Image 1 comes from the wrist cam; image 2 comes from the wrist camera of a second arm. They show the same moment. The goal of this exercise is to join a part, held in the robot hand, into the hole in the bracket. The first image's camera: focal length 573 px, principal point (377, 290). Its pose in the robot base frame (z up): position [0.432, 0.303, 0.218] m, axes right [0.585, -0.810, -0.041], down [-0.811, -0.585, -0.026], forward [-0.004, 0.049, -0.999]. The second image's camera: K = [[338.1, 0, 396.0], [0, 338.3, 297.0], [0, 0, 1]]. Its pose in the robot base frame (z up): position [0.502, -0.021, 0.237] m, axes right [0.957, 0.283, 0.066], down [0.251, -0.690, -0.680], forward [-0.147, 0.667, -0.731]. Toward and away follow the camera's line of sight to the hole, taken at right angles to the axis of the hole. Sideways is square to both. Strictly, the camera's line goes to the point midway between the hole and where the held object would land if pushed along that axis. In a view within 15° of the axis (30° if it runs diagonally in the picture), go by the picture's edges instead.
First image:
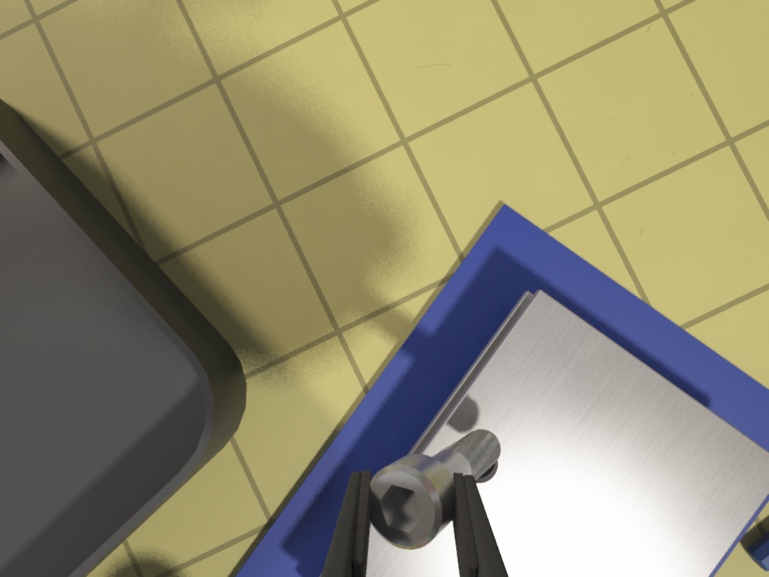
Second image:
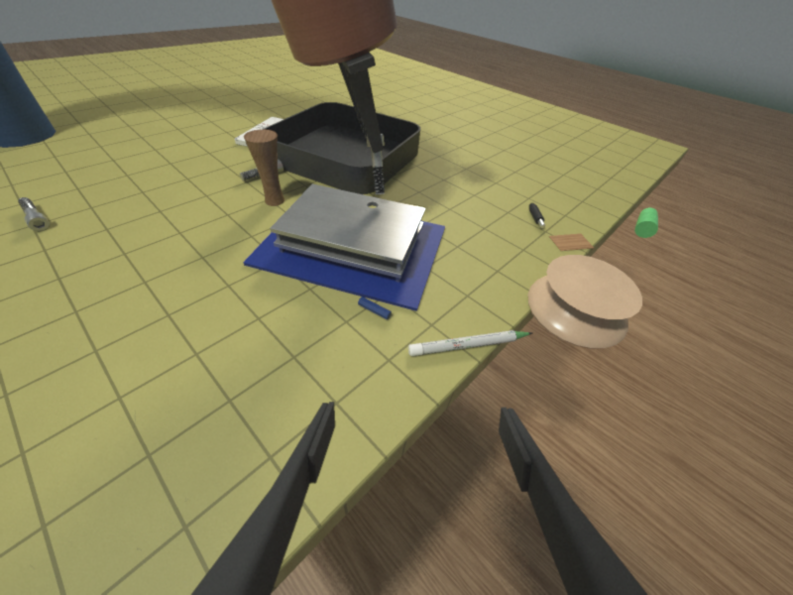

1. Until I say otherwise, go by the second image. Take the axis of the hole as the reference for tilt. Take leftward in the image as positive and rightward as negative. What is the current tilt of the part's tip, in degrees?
-7.2°
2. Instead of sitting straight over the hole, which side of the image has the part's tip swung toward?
Right
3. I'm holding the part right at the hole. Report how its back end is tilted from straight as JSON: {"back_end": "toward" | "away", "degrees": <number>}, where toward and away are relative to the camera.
{"back_end": "away", "degrees": 23.8}
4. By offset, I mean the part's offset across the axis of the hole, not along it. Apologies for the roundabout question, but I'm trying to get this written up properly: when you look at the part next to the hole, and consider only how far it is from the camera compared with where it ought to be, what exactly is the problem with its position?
It's too far from the camera
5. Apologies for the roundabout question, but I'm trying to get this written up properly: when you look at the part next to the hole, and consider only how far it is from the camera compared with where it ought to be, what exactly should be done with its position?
Move it closer to the camera
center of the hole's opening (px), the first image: (478, 463)
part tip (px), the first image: (483, 447)
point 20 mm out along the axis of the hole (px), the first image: (489, 485)
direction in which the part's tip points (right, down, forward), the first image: [0.46, 0.03, 0.89]
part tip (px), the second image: (380, 193)
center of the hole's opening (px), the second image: (372, 205)
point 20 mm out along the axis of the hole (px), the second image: (372, 186)
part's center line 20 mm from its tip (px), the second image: (378, 171)
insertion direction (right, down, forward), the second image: [-0.07, 0.68, 0.73]
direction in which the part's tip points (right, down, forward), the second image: [0.08, 0.91, 0.40]
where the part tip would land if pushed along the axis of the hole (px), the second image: (379, 203)
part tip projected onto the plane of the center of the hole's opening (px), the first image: (477, 437)
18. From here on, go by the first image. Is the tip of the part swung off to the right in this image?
Yes.
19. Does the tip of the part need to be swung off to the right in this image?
No.
